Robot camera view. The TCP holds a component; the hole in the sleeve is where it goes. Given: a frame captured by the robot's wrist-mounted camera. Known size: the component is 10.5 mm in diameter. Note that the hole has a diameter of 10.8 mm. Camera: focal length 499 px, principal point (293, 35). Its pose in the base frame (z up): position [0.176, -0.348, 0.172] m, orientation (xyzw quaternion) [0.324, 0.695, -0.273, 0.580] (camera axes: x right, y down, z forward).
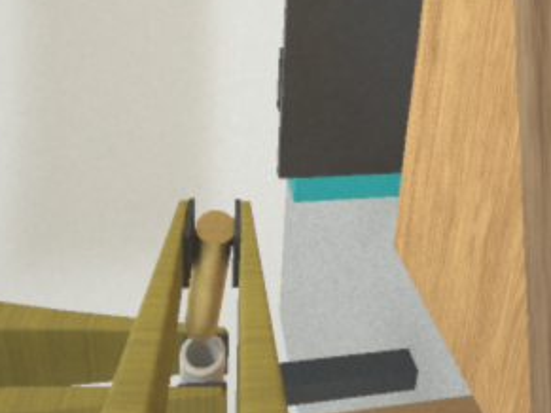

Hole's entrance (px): (202, 352)
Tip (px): (201, 324)
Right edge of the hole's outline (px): (220, 350)
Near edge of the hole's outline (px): (202, 368)
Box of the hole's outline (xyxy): [185, 336, 220, 368]
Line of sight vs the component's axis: 28°
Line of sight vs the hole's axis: 37°
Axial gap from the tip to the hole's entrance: 8 mm
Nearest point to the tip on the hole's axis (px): (203, 333)
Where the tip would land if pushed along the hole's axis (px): (200, 343)
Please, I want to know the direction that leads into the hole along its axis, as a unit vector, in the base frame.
[0.95, 0.32, 0.01]
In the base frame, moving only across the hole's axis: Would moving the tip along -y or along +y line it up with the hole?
+y
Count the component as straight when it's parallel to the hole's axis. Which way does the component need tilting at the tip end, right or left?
Right
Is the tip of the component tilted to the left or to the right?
The tip is tilted to the left.
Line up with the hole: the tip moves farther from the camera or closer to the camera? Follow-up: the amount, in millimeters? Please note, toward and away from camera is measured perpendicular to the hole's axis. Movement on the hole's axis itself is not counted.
3 mm closer
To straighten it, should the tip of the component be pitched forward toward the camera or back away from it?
The tip should be pitched forward toward the camera.
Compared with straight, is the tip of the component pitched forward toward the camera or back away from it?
The tip is pitched back away from the camera.
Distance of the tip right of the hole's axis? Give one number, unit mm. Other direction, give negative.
-1
